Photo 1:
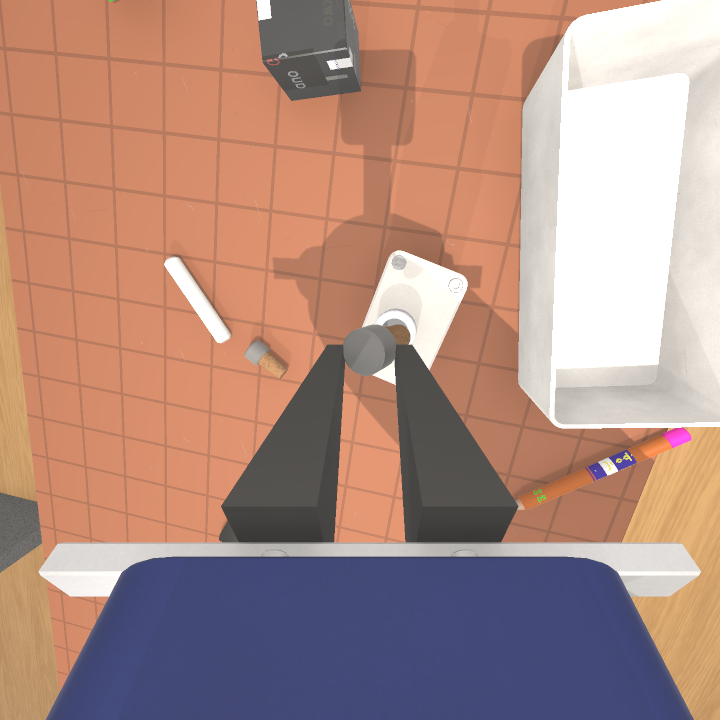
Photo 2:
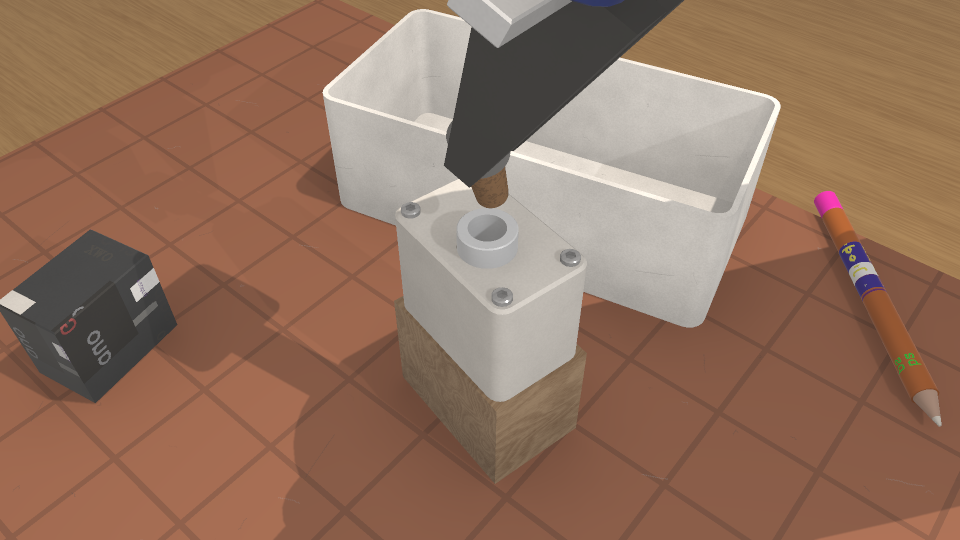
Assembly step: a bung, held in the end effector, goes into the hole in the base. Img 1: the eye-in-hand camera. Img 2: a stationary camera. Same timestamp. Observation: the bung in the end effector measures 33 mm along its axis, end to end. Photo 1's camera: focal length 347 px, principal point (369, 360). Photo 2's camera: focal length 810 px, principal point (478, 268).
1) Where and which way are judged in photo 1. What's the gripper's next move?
Swing the bung's rear end 19° to the right, pivoting on its leading end. Shift the bung 3.0 mm to the left. Then guide it straight in.

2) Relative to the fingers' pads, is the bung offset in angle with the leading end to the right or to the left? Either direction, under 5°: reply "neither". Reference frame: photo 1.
right

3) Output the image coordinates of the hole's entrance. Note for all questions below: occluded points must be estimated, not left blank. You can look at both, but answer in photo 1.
(394, 332)

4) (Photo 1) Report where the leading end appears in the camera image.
(399, 336)

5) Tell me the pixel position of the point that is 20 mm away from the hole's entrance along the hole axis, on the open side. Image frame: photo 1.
(390, 339)

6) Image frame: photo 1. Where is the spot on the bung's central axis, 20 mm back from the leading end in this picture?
(378, 345)

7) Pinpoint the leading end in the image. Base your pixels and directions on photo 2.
(492, 193)

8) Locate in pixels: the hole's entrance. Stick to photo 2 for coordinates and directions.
(487, 227)

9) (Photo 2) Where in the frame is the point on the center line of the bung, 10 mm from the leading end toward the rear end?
(487, 176)

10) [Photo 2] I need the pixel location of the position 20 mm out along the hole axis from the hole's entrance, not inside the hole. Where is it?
(487, 179)

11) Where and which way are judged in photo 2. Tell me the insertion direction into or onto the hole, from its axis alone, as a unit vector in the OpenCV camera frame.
[0.00, 0.70, 0.72]

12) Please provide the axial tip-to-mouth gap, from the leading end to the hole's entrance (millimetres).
12.0 mm

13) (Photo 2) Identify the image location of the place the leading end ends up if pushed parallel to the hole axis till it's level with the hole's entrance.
(491, 222)

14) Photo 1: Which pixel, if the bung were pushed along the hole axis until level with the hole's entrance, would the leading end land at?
(400, 332)

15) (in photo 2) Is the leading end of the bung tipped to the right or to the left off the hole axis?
right
